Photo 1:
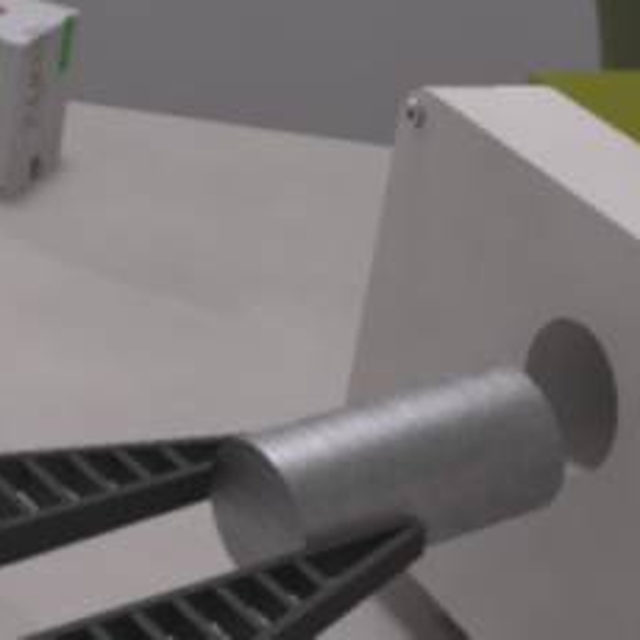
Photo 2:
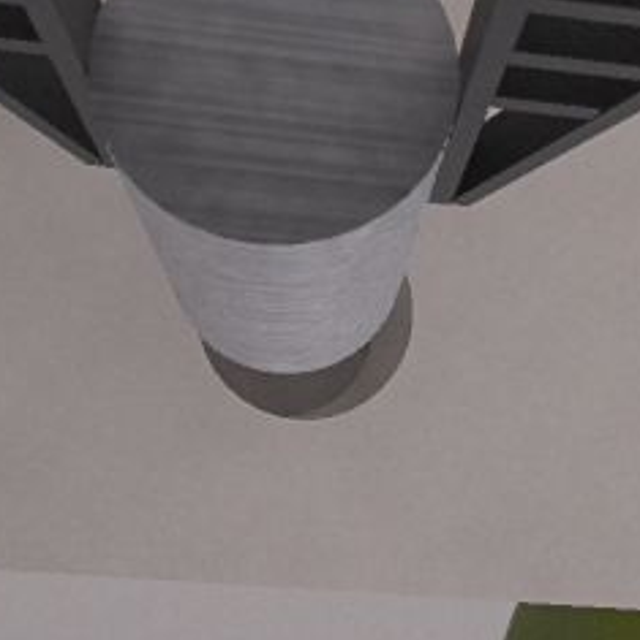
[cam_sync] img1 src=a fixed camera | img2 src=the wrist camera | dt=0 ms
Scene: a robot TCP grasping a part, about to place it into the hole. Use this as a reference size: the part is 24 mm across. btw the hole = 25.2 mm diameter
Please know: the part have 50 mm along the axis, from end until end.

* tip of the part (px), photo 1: (511, 435)
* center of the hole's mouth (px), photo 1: (569, 396)
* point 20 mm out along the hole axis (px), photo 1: (462, 402)
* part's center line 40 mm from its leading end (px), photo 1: (307, 501)
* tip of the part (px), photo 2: (287, 260)
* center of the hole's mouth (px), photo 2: (307, 311)
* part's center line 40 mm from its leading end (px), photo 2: (280, 122)
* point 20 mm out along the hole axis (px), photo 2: (338, 297)
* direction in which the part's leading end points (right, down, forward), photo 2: [-0.13, 0.22, 0.97]
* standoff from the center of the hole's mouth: 13.0 mm
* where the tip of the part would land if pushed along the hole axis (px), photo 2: (272, 273)
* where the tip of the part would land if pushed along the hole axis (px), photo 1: (581, 431)
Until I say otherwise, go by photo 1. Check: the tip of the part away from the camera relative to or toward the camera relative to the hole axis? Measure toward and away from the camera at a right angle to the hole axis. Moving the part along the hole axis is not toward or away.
toward
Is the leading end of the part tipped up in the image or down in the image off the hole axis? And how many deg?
up, 11.0 deg
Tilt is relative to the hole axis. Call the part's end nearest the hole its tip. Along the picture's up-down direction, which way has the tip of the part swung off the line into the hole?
Upward
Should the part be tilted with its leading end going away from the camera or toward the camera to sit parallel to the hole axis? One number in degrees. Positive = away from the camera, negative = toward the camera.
-4.4
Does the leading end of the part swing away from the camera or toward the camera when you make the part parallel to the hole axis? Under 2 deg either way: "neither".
toward
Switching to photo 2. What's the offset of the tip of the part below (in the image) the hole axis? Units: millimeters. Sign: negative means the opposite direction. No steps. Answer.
-4.3
